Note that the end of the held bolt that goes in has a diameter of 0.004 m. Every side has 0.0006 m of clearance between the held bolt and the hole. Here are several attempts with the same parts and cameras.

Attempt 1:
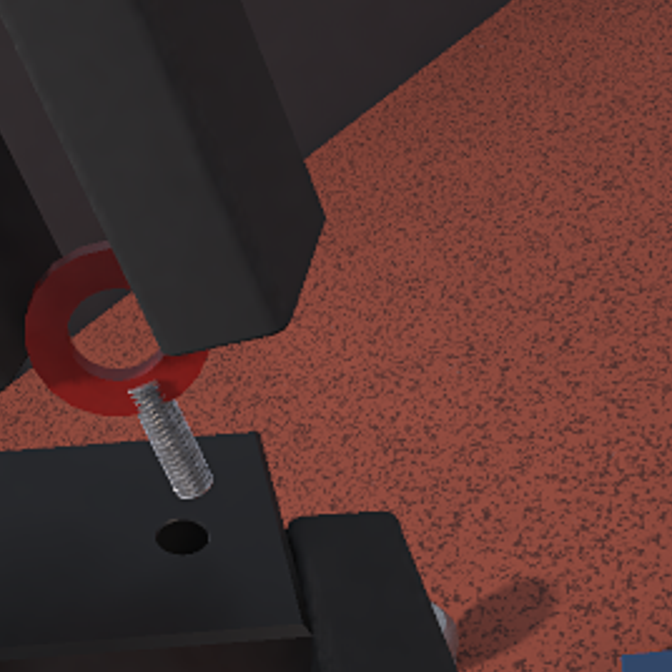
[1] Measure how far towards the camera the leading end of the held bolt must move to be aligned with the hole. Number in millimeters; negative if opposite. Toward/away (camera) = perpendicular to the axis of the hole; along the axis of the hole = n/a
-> -0.2
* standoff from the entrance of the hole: 6.4 mm

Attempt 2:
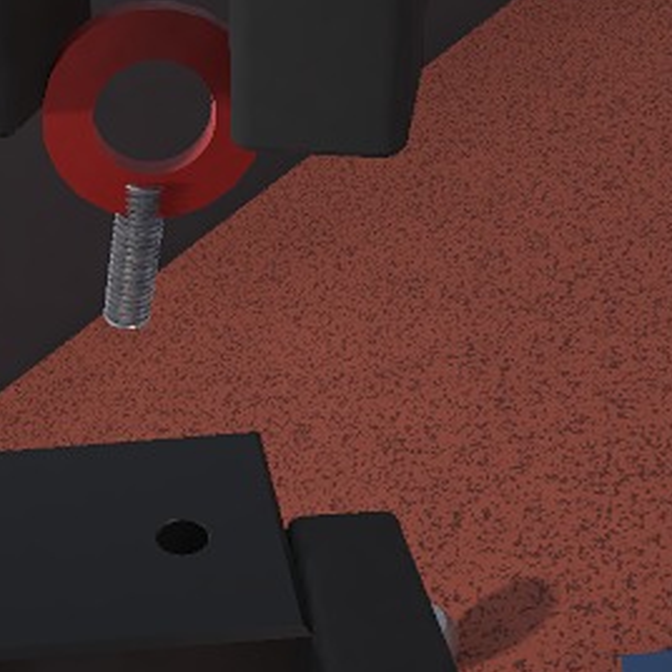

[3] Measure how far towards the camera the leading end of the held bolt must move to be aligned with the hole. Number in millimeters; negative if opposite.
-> -5.2
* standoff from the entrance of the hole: 28.8 mm

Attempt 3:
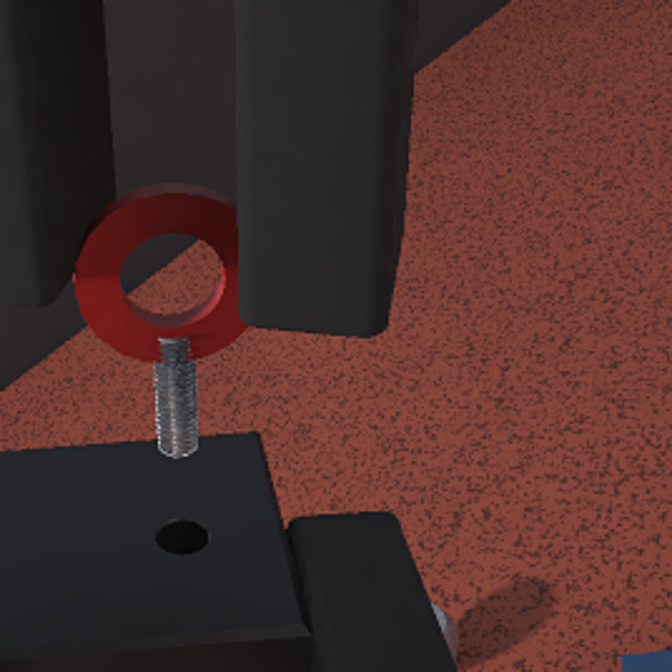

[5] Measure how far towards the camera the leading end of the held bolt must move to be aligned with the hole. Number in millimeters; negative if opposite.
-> 0.0
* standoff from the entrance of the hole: 11.2 mm

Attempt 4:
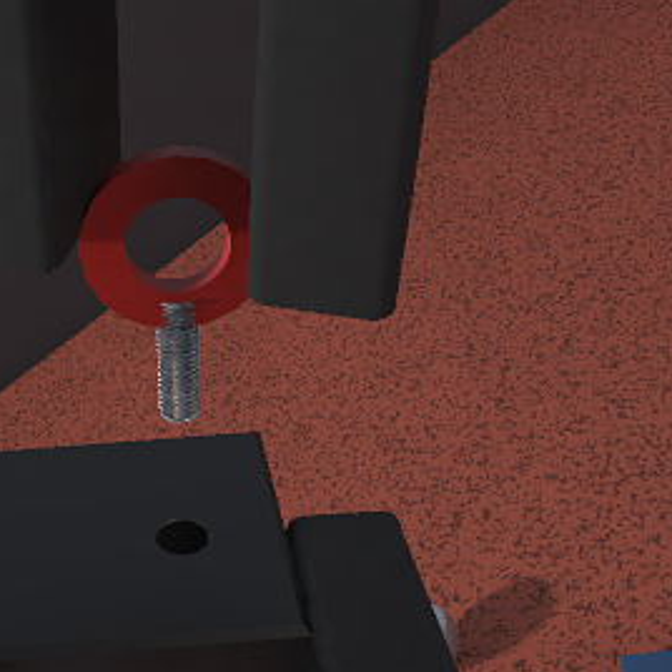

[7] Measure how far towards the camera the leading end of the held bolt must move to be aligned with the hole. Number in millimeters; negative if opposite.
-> 1.2
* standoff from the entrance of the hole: 14.4 mm

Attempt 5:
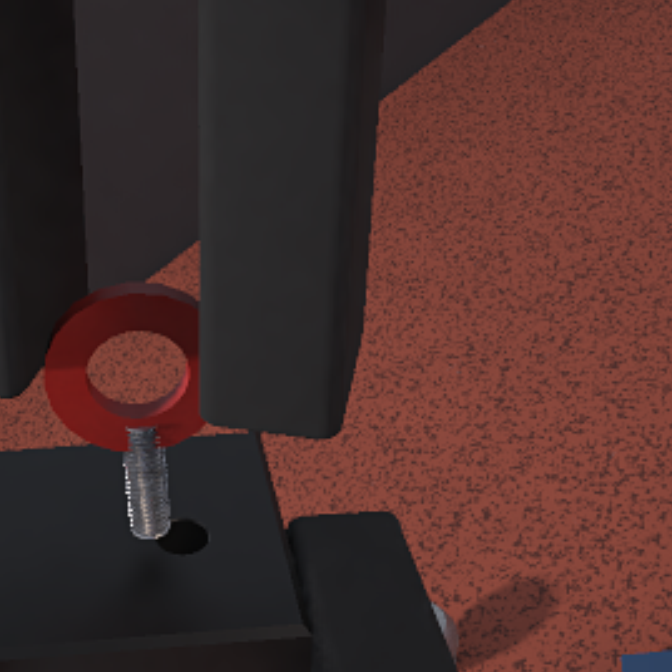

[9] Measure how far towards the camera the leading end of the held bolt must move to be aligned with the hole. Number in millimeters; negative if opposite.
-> -1.3
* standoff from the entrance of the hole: 2.4 mm

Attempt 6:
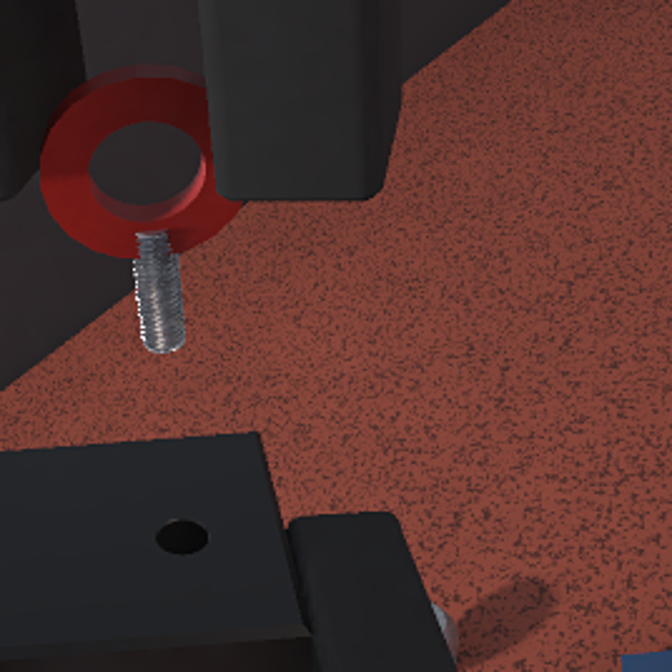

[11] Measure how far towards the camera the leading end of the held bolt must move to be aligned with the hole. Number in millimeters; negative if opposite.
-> -1.0
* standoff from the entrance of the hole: 23.8 mm

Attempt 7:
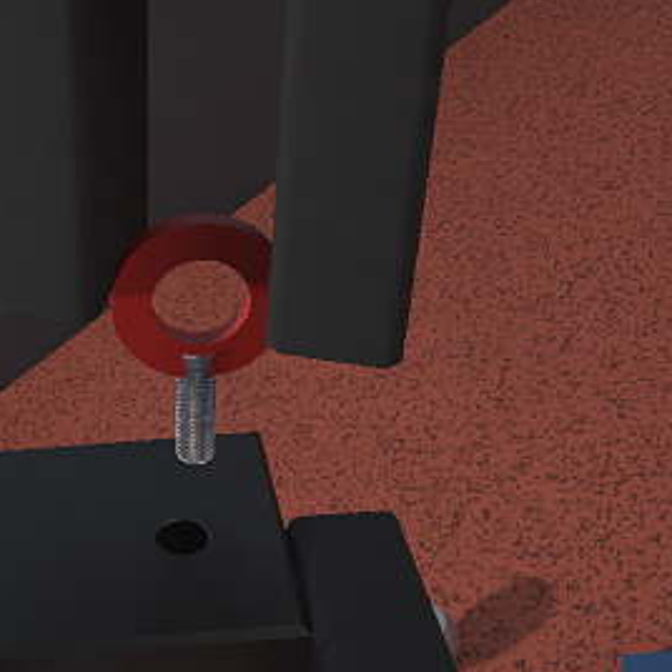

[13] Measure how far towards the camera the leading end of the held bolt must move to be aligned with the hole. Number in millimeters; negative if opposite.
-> 6.1
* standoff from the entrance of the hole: 5.6 mm

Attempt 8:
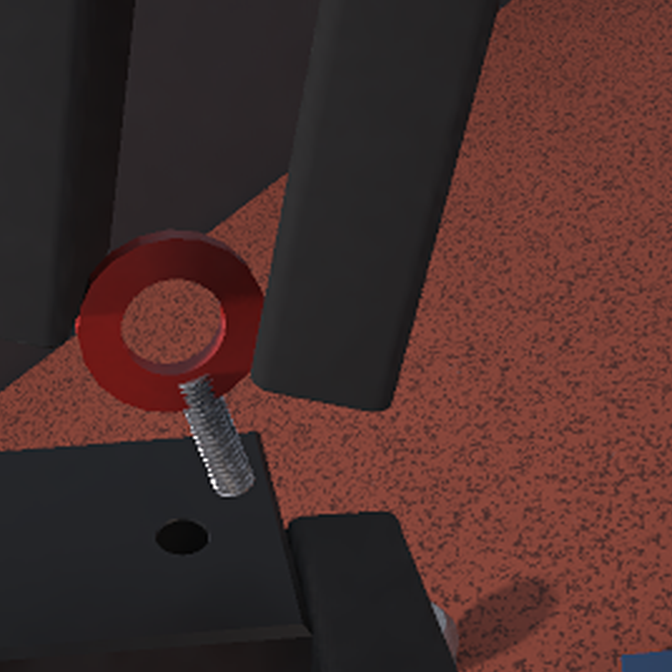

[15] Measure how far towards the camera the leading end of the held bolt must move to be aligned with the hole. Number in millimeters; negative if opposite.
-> -1.5
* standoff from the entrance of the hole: 7.6 mm
